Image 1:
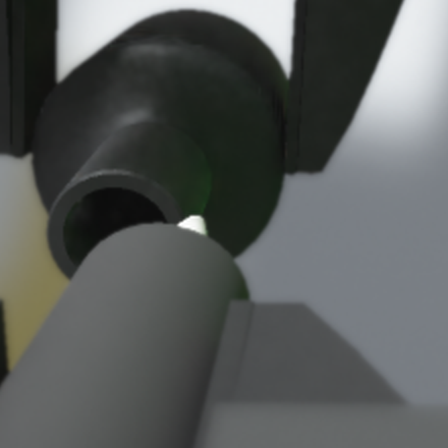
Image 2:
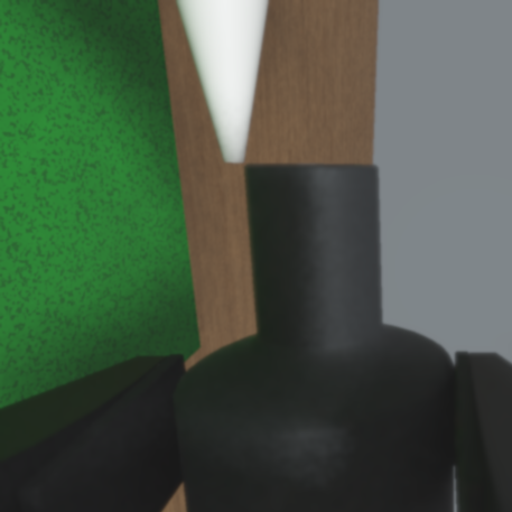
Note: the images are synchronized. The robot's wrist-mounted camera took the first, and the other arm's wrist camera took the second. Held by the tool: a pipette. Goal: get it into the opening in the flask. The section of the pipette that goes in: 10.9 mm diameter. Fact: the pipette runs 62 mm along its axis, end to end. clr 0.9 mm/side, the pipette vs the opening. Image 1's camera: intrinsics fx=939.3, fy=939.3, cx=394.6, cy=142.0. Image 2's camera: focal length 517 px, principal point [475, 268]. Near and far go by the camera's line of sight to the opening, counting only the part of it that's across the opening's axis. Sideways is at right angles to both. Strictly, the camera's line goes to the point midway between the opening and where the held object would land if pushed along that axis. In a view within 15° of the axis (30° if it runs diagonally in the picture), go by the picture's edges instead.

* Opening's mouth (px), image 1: [117, 237]
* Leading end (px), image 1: [195, 224]
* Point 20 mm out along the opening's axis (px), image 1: [72, 312]
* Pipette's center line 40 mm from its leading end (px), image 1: [121, 407]
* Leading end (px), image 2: [234, 162]
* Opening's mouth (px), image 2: [313, 164]
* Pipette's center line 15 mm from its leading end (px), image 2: [224, 33]
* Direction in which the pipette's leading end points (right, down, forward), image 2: [-0.02, 0.98, 0.20]
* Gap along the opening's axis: 0.2 mm
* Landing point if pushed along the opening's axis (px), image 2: [234, 163]
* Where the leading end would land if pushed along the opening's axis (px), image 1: [195, 223]
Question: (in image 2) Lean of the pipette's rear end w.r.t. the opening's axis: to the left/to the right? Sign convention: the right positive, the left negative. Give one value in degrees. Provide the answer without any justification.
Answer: 0.4
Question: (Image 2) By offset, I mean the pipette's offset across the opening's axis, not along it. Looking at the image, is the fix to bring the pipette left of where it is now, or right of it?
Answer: The fix is to bring it right.
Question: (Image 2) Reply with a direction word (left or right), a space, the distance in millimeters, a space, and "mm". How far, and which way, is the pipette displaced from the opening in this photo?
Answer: left 9.5 mm
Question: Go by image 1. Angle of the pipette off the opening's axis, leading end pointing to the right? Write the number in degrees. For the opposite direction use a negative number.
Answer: 0.4
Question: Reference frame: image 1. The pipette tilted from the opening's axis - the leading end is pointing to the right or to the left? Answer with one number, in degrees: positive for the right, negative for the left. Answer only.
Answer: 0.4
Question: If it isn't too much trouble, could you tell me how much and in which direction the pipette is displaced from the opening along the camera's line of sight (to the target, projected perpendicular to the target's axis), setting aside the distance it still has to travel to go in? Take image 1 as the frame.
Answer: 5.7 mm toward the camera
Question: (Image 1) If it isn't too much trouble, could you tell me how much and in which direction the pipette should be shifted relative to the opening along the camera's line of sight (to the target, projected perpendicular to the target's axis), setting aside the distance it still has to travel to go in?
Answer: 5.7 mm away from the camera
